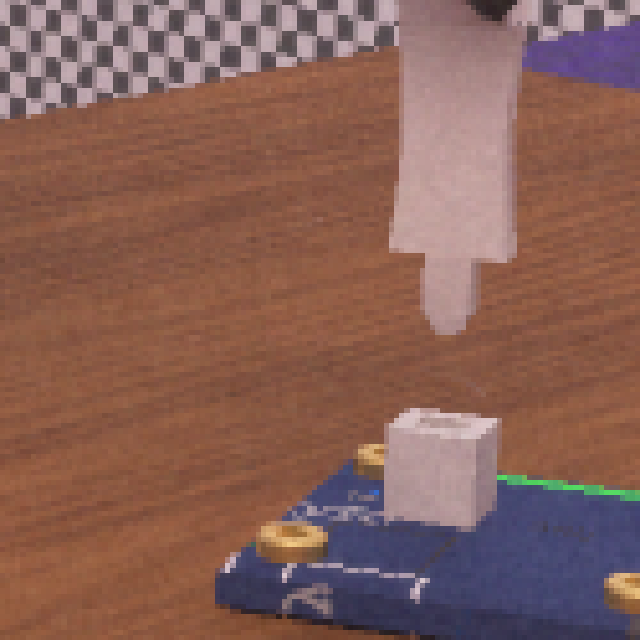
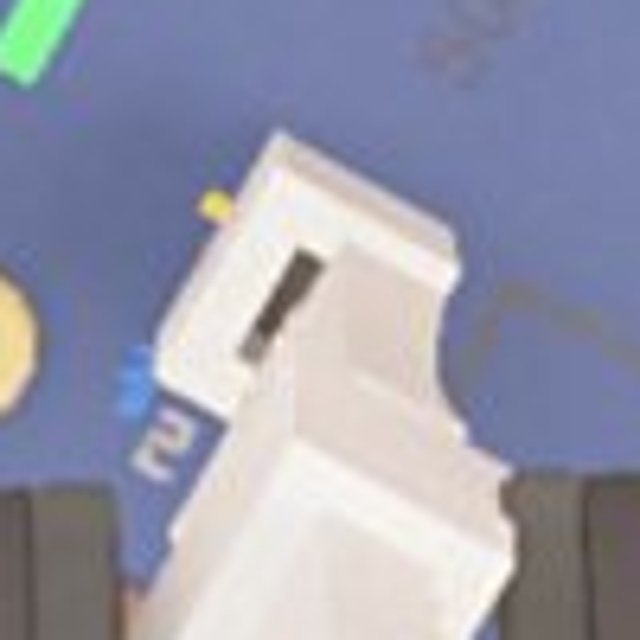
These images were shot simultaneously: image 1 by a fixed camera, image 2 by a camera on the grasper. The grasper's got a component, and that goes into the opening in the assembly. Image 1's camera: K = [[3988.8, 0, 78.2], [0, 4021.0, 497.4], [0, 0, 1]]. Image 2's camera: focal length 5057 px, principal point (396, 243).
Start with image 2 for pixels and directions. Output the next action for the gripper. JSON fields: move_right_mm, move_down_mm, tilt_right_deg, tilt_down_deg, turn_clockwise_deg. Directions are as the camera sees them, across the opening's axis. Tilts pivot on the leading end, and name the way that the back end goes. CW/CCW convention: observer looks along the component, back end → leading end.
{"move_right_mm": 0.1, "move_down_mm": 0.1, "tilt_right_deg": 0, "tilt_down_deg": 0, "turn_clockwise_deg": 0}
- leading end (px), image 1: (448, 333)
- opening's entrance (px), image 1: (443, 423)
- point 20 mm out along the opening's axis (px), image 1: (453, 219)
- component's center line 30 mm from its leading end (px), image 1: (463, 20)
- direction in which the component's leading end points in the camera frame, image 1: [-0.02, 0.96, 0.29]
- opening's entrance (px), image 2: (306, 323)
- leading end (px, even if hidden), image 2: (306, 367)
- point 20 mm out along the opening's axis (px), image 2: (310, 435)
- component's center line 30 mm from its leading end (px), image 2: (310, 567)
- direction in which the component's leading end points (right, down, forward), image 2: [-0.02, -0.17, 0.99]
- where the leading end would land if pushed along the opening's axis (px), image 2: (305, 321)
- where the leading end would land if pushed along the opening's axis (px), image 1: (444, 423)
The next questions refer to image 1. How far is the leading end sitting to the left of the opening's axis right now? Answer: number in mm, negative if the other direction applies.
0
